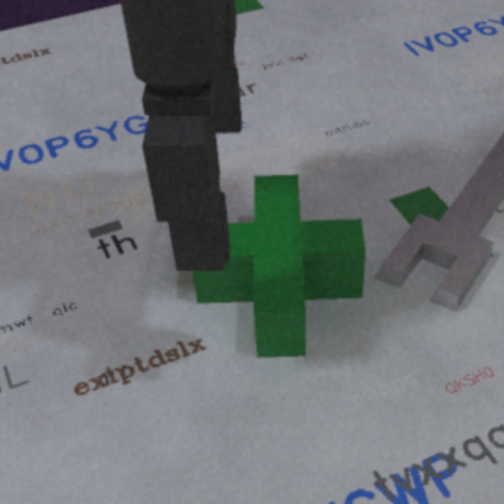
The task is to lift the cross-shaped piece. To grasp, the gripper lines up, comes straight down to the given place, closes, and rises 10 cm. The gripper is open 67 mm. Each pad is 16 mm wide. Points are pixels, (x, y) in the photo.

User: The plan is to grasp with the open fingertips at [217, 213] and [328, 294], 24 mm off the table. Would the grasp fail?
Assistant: No.
